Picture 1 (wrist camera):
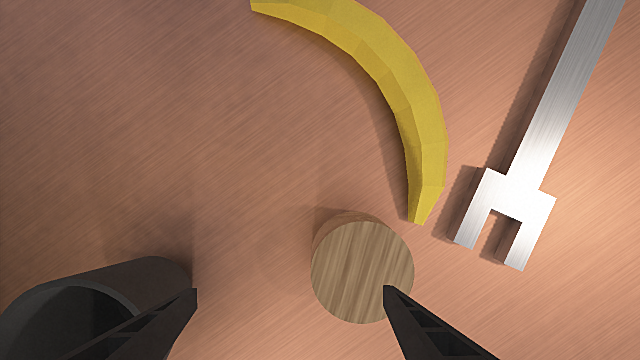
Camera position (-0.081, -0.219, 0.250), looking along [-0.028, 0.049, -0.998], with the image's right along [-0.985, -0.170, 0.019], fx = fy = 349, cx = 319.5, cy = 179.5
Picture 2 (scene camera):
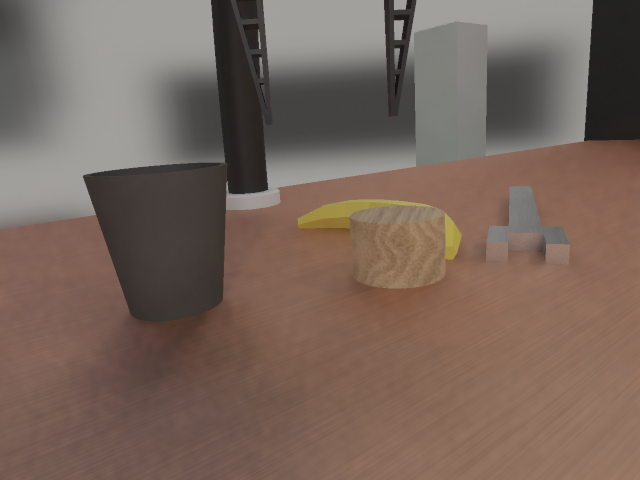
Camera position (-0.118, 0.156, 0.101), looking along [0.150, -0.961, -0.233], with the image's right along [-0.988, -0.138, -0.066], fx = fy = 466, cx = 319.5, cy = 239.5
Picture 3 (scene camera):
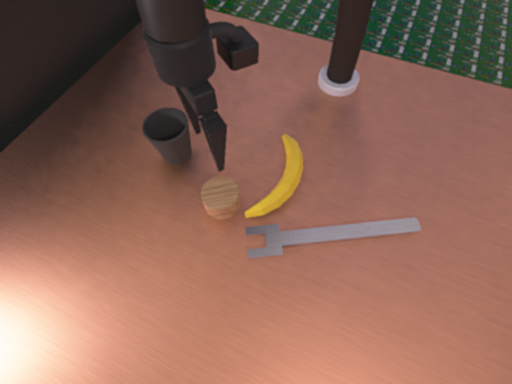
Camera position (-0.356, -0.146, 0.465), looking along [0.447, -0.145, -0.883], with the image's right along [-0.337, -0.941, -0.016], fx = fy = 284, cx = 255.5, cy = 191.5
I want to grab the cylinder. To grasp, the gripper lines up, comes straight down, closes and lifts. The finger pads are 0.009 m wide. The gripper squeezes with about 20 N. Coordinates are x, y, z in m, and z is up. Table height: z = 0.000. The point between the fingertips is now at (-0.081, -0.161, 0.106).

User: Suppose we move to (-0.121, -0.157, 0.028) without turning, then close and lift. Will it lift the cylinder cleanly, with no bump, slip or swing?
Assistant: Yes.

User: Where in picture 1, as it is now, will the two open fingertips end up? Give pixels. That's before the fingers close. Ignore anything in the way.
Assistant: (297, 266) and (417, 264)

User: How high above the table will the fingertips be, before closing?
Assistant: 0.028 m

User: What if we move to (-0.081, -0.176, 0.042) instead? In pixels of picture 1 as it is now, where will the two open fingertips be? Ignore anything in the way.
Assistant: (236, 232) and (366, 230)

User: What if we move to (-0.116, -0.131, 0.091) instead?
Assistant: (271, 358) and (437, 355)

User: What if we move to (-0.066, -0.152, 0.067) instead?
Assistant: (189, 281) and (337, 279)

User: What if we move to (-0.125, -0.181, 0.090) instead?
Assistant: (309, 257) and (475, 255)

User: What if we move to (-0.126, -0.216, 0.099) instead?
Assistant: (325, 185) and (503, 183)

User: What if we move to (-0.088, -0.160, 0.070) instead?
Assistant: (233, 274) and (382, 272)

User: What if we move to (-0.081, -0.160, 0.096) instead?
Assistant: (203, 292) and (378, 289)

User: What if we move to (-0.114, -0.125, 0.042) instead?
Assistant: (277, 322) and (405, 320)
